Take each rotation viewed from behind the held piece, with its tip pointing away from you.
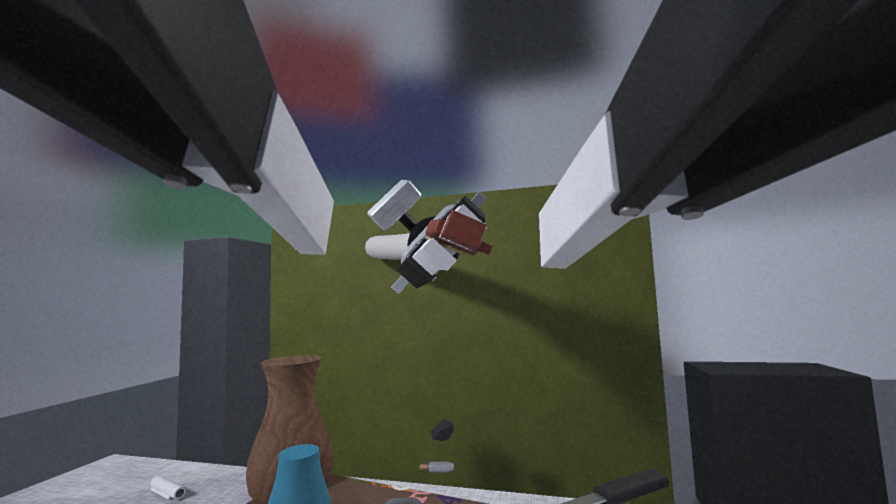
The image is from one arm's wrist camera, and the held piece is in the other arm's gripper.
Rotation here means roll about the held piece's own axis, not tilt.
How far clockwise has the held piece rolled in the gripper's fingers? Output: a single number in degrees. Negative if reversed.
20
